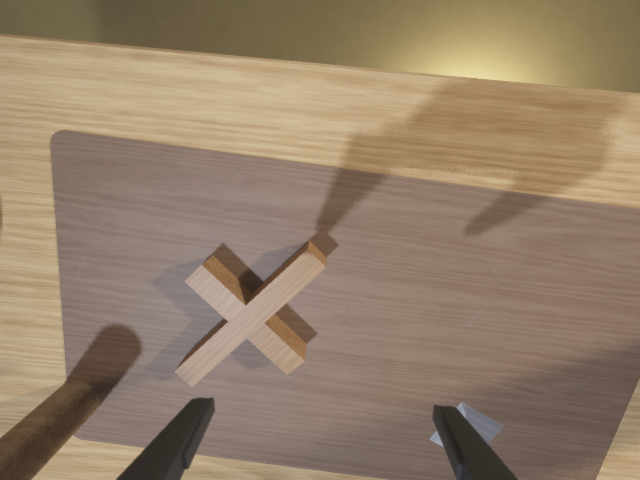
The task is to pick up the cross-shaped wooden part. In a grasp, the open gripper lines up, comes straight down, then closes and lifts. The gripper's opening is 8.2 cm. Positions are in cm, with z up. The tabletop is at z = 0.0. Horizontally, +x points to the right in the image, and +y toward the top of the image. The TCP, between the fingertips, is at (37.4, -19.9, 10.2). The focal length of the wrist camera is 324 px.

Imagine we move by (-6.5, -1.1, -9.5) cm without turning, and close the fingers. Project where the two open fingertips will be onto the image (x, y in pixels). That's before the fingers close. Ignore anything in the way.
(167, 312) and (288, 315)

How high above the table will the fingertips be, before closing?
0.7 cm

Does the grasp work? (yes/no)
yes

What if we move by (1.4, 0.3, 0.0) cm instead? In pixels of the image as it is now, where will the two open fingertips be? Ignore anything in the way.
(250, 397) and (470, 404)

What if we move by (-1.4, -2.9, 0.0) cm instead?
(186, 464) and (390, 472)

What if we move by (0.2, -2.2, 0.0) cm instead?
(224, 451) and (432, 459)

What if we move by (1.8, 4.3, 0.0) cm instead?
(256, 300) and (495, 306)

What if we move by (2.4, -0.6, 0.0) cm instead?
(277, 418) and (494, 426)

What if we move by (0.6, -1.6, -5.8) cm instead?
(262, 353) and (409, 357)

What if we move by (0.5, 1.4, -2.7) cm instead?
(244, 333) and (429, 338)

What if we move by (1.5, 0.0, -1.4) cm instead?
(262, 379) and (459, 385)
